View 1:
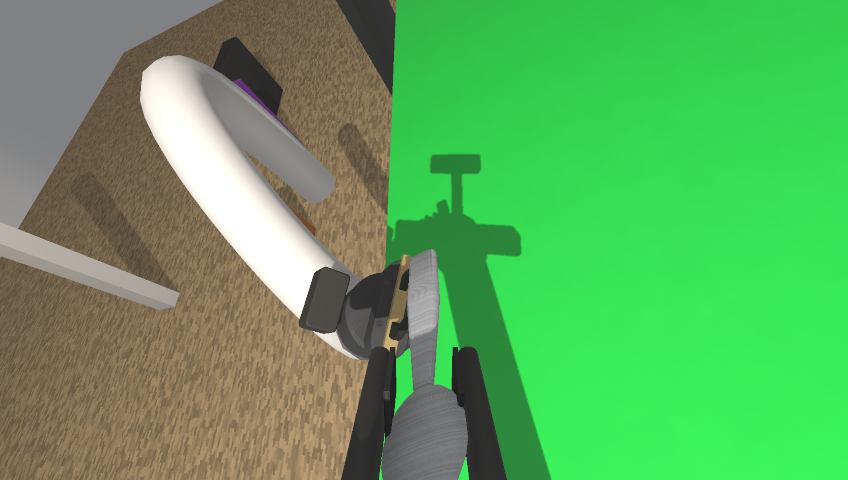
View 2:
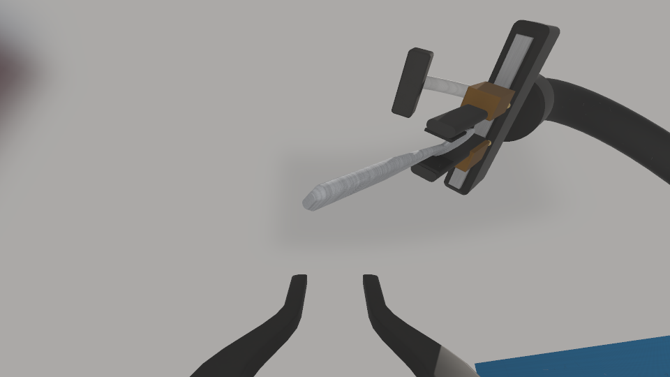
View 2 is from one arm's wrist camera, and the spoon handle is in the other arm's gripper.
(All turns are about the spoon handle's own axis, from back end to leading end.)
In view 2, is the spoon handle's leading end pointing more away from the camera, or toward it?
Toward
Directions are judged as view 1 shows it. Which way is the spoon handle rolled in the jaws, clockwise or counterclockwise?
Counterclockwise
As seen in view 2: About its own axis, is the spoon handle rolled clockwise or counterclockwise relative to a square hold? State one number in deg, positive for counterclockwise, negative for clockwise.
-28
